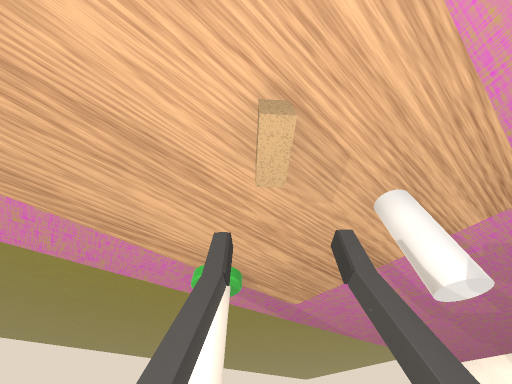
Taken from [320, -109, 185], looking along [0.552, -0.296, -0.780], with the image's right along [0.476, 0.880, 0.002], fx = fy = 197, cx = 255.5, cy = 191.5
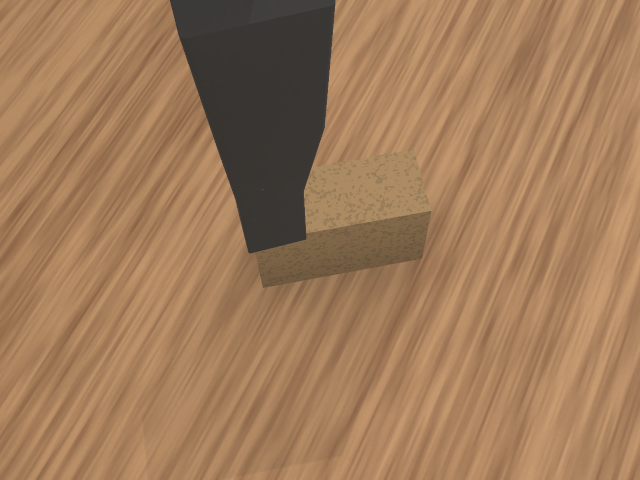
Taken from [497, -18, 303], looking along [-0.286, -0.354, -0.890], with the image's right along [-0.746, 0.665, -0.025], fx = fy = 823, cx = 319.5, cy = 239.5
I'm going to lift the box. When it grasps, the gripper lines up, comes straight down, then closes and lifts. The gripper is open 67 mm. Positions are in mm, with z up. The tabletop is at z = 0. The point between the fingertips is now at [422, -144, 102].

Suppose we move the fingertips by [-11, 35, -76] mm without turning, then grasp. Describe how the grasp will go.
A finger hits the box on the way in.

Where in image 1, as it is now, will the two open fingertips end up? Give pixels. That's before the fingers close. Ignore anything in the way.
[266, 151] and [342, 149]

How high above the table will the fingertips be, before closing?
27 mm

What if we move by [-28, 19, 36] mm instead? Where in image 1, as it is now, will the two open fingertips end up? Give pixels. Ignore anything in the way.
[226, 259] and [387, 256]

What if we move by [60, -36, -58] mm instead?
[238, 237] and [298, 236]
